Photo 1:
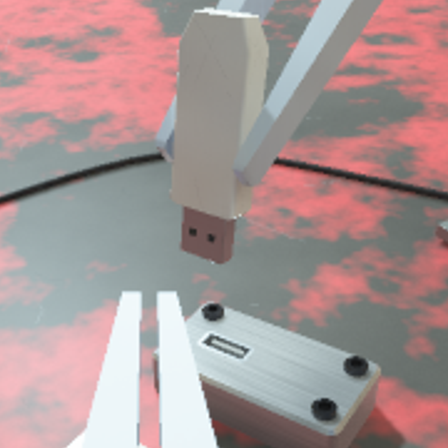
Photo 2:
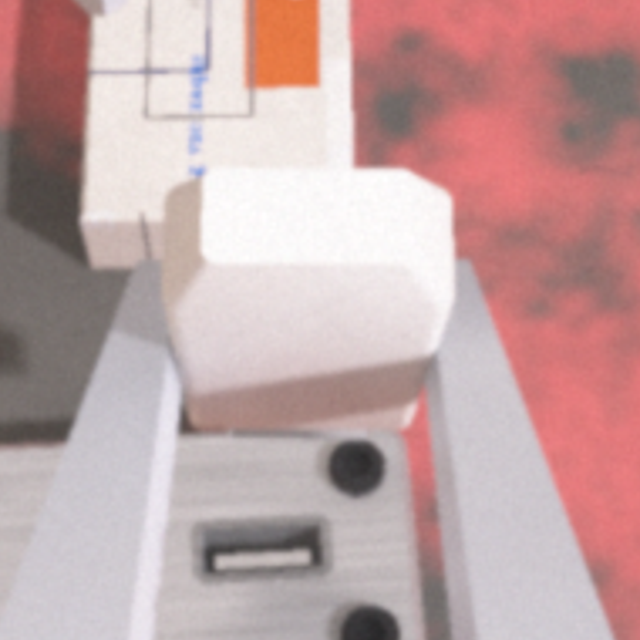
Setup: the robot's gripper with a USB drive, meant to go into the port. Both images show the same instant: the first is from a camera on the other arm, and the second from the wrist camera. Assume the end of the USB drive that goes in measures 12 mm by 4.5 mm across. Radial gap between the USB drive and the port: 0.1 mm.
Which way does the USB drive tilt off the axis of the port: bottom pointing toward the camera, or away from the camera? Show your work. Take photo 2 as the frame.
If it were straight, the USB drive would be seen about 22° from end-on
It's seen about 13° from end-on
Its rear end leans 22 - 13 = 9° toward the camera, so its bottom points away from the camera
=> Away

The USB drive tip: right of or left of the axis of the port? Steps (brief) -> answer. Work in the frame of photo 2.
Bottom at (298, 413), port at (262, 548)
Gap along the axis ≈ 28.6 mm
Pushed straight in, it lands at (300, 520)
Its miss has a component of 39.2 px right
Scale that way ≈ 9.87 px/mm
Offset = 39.2 / 9.87 = 4.0 mm
=> Right

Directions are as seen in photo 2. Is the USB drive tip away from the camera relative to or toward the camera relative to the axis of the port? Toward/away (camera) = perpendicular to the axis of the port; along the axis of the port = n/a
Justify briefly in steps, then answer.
Photo 2: bottom at (298, 413), port at (262, 548)
Photo 1: bottom at (205, 254), port at (225, 346)
Let g be the gap along the axis, d the offset away from photo 2's camera, and s the offset to the right in photo 2
s ≈ 4.0 mm
In photo 2 it looks 11.3 mm out along the axis: 0.31 g + 0.95 d - 0.03 s = 11.3
In photo 1 it looks 21.6 mm out along the axis: 0.76 g - 0.55 d + 0.34 s = 21.6
Solving: g = 28.6 mm, d = 2.7 mm
=> Away

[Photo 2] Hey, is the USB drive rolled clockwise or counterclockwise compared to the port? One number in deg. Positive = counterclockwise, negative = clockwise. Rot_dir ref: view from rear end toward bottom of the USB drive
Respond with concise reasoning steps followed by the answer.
Across its bottom, its midline runs from (229, 413) to (367, 414)
Matched to the port, that would run from (229, 417) to (367, 410)
So it's rolled about 3° clockwise
=> -3
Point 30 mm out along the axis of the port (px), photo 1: (226, 249)
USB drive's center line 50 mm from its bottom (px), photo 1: (224, 27)
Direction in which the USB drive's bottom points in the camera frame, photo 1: [-0.04, 0.86, 0.51]
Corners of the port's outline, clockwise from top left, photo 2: (200, 530), (321, 522), (324, 567), (202, 574)
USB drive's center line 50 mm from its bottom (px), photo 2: (308, 230)
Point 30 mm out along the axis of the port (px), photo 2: (253, 440)
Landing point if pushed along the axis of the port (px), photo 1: (207, 346)

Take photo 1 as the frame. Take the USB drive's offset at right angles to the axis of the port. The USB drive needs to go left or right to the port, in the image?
Right

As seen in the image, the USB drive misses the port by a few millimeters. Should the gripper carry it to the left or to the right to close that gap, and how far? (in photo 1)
To the right, 4.9 mm

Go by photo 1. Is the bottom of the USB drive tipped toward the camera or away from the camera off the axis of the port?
Toward

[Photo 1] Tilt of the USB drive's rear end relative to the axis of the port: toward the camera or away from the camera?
Away

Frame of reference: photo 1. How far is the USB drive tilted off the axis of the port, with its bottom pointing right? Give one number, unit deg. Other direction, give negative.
-5

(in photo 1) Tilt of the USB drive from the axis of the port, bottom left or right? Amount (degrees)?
Left, 5 degrees
